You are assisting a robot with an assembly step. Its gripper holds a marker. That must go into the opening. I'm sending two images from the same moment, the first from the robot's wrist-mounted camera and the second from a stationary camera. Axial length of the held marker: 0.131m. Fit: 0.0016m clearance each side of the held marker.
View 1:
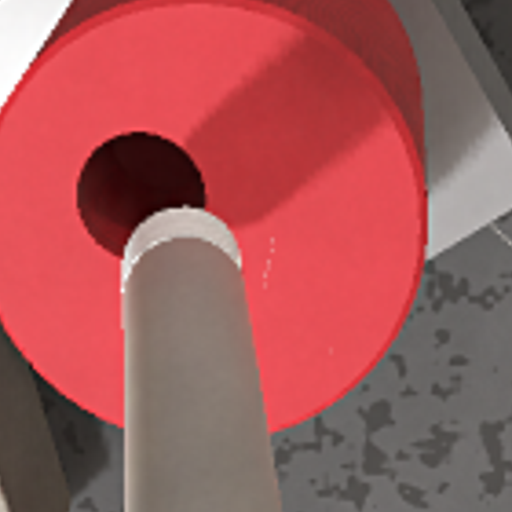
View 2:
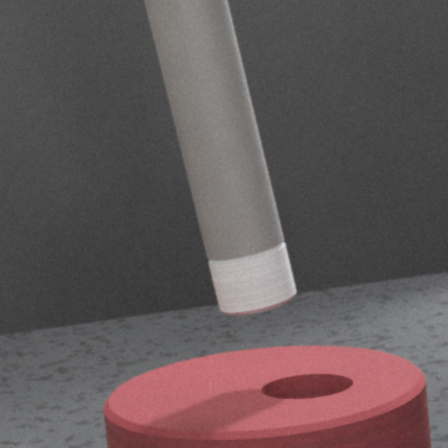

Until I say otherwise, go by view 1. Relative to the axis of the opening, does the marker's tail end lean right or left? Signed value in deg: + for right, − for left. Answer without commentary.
8
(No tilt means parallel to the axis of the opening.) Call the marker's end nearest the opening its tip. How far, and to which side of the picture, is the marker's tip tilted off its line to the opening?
8° to the left
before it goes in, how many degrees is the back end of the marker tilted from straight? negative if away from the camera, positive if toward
+3°
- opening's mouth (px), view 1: (140, 198)
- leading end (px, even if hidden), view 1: (181, 263)
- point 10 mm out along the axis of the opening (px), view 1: (132, 220)
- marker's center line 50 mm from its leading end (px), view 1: (194, 412)
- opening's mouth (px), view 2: (307, 386)
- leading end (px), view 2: (259, 304)
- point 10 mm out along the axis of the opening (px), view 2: (303, 342)
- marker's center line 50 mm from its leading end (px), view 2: (207, 89)
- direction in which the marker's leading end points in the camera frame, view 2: [0.23, 0.97, 0.12]
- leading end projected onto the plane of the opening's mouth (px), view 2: (267, 388)
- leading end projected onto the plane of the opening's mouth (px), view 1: (194, 218)
